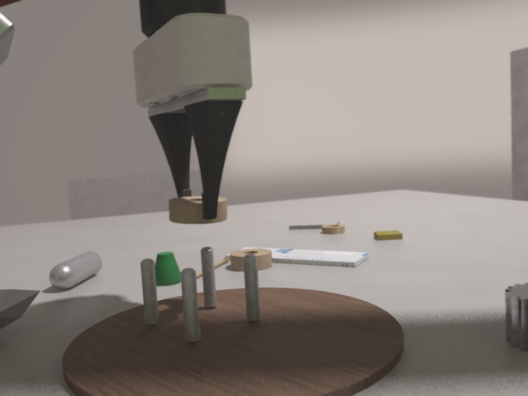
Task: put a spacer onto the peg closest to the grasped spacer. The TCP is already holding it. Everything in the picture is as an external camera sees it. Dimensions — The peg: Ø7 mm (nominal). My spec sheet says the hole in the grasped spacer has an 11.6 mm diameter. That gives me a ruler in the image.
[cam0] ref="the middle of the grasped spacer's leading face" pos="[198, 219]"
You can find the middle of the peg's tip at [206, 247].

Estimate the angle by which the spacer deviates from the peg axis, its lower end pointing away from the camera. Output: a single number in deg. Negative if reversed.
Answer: +2
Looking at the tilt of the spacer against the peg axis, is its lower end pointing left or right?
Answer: left
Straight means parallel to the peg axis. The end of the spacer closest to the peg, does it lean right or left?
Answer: It leans left.
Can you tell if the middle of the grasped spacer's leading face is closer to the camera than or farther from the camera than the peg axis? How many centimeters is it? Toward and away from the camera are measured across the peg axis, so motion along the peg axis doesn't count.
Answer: Can't tell exactly from this view: probably between 0.30 cm closer and 1.10 cm farther. I'd look again from closer, or from another side.
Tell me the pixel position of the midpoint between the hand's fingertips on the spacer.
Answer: [197, 215]
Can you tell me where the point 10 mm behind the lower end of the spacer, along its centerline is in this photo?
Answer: [198, 202]
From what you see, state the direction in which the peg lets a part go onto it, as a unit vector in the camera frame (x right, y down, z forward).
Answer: [0.06, 0.99, 0.09]
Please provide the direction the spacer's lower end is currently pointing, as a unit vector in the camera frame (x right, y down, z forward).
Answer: [0.00, 0.99, 0.12]
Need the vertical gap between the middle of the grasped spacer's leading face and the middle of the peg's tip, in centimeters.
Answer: 1.49 cm
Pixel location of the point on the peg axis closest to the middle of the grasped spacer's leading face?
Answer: [204, 220]
